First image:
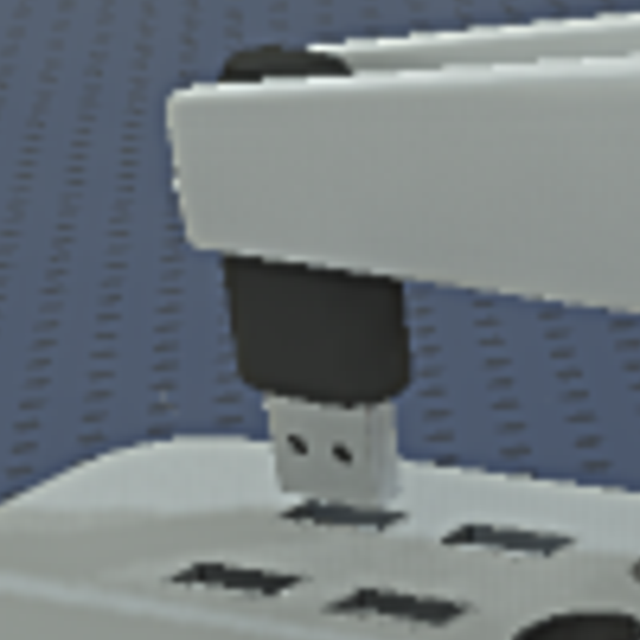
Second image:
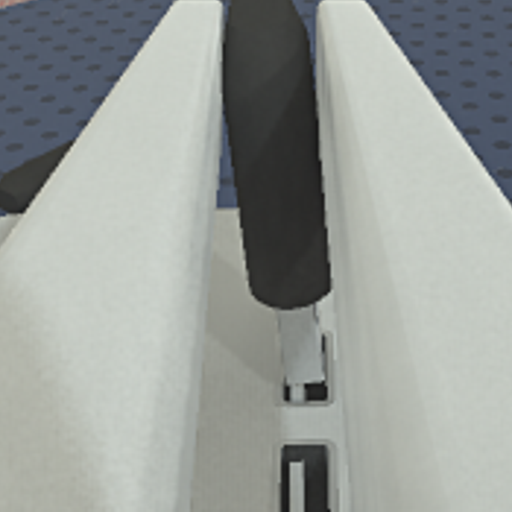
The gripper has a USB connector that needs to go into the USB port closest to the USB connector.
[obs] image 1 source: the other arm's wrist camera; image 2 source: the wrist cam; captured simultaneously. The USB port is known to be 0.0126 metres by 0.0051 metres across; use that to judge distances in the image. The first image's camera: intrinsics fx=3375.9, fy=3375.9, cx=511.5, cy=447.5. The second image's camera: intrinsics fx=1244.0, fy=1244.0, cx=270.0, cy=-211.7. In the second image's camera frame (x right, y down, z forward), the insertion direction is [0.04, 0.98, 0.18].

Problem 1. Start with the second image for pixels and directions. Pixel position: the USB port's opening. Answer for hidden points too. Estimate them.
(304, 366)
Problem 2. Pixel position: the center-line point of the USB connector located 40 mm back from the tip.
(263, 41)
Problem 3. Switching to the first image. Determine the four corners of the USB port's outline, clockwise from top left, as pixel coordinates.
(276, 517), (308, 499), (410, 514), (378, 533)
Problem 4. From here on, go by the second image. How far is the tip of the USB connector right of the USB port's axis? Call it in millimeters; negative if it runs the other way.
0
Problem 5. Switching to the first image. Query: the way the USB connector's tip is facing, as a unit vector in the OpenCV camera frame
[0.09, 0.89, 0.44]
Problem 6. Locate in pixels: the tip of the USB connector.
(340, 492)
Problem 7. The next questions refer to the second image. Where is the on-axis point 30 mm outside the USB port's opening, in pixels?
(296, 131)
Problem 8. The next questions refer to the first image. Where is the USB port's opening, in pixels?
(343, 516)
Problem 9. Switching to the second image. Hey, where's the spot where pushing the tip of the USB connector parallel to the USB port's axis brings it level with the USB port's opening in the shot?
(304, 367)
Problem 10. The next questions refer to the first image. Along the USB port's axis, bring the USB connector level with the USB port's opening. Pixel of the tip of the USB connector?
(344, 516)
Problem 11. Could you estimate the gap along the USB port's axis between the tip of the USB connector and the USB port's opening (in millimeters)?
3 mm
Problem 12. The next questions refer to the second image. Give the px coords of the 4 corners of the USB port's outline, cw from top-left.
(284, 334), (325, 333), (327, 401), (282, 402)
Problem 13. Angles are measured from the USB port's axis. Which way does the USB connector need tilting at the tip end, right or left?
Left
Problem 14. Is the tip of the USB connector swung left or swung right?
It's swung right.
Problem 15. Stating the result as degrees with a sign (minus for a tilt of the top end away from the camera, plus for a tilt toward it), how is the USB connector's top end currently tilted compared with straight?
+4.5°
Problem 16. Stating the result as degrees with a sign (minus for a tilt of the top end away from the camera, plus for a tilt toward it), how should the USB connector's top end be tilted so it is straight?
-4.5°
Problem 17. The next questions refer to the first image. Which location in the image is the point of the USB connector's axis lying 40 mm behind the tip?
(289, 104)
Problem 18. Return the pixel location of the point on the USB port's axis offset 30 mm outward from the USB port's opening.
(300, 220)
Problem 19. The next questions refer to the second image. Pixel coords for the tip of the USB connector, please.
(303, 348)
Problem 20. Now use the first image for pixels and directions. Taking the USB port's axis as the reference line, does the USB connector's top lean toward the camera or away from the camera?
toward
